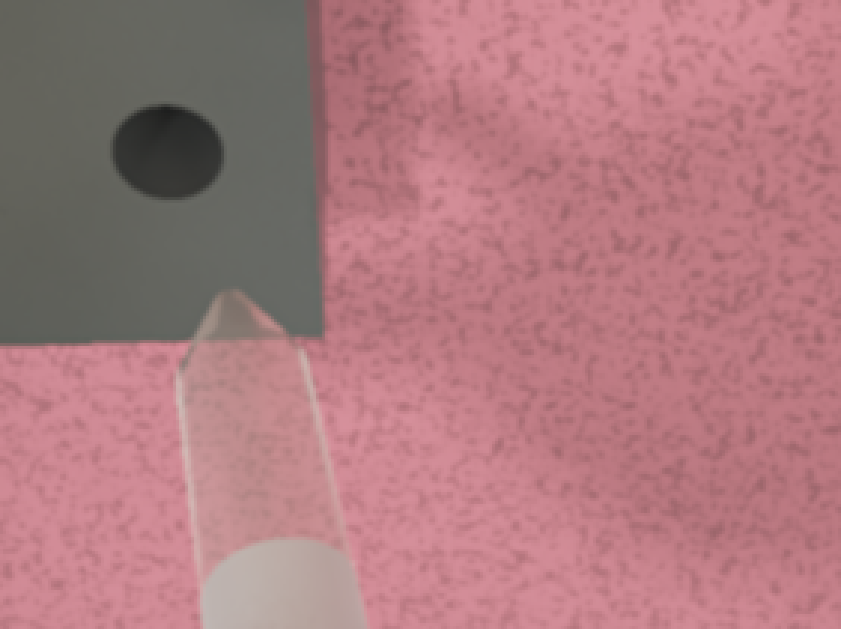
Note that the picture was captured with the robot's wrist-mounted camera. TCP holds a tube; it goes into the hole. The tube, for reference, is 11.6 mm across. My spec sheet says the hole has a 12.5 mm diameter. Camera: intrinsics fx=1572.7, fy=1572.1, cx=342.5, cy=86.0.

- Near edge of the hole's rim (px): (173,105)
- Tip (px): (230,302)
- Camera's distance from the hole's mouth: 17.6 cm

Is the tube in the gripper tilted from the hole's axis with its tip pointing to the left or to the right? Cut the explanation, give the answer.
Left

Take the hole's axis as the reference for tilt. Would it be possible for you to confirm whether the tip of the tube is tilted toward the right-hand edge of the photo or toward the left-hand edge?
It is tilted toward the left-hand edge.

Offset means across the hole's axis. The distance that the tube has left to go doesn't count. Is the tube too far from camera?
No

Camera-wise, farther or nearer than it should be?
Nearer
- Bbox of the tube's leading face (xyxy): [214, 289, 245, 314]
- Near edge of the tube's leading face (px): (232,289)
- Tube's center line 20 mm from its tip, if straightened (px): (214,452)
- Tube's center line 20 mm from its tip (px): (255,454)
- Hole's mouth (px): (167,153)
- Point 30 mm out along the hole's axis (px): (137,321)
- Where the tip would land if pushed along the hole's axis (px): (247,126)

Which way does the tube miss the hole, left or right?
right

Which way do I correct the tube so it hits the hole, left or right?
left
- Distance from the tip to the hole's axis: 9.7 mm
